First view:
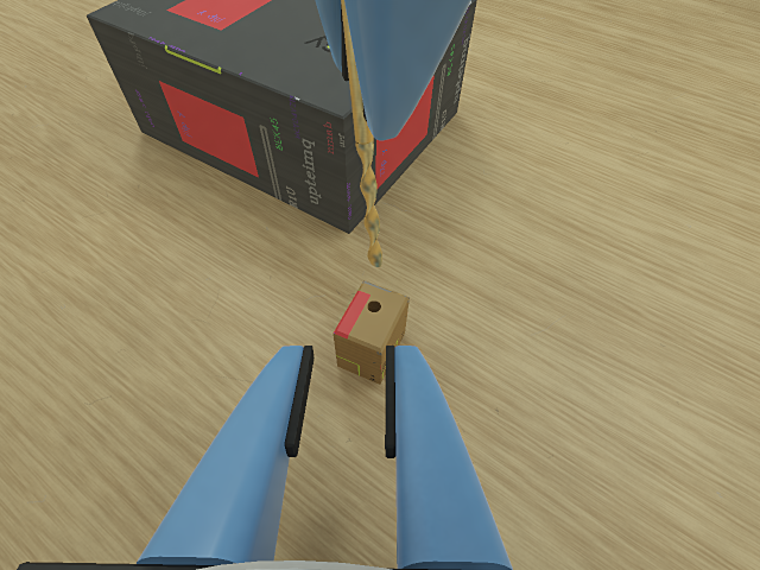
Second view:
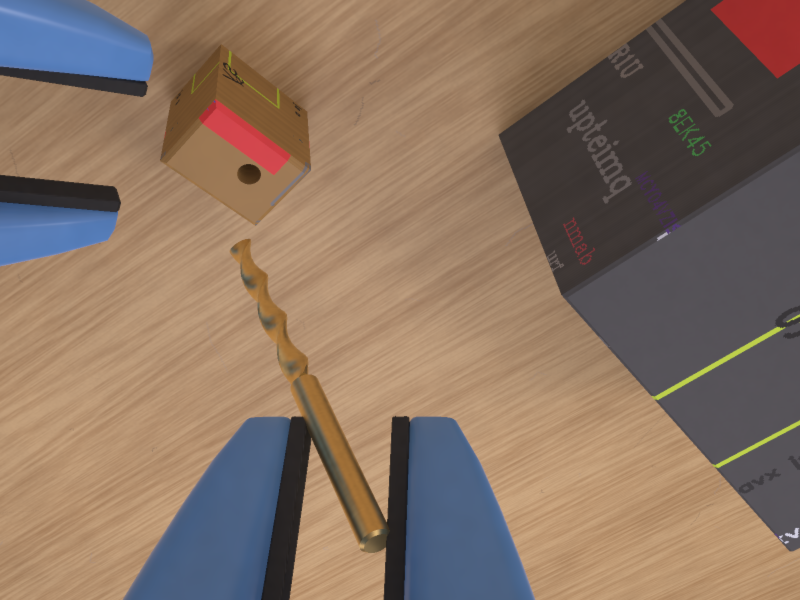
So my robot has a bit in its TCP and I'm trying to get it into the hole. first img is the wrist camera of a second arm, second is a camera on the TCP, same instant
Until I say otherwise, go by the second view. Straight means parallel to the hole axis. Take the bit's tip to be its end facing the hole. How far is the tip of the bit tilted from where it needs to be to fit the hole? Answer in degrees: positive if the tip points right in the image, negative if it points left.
-16°

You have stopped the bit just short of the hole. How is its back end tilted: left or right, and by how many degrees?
Right, 16°

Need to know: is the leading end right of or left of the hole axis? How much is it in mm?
left, 1.0 mm

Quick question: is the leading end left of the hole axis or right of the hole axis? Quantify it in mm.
left, 1.0 mm
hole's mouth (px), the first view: [374, 306]
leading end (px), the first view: [375, 264]
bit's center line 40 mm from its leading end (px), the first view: [361, 110]
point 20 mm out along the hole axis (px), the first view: [374, 266]
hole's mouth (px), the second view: [249, 174]
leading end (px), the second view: [240, 246]
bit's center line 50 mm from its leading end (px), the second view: [345, 474]
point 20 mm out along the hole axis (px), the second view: [246, 238]
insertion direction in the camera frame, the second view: [-0.11, -0.63, 0.77]
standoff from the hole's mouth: 22.2 mm
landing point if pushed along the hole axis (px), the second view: [243, 173]
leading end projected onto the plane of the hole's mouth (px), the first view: [374, 309]

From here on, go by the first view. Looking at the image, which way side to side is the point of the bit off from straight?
Right
